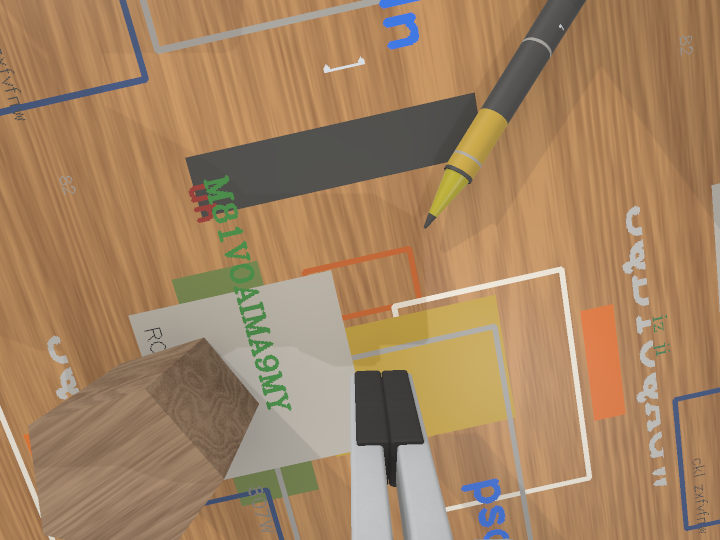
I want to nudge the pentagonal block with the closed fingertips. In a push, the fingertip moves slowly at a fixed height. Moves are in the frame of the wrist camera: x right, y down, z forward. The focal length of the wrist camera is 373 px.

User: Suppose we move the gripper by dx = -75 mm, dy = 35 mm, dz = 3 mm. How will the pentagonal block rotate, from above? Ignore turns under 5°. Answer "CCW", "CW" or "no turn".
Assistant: CW
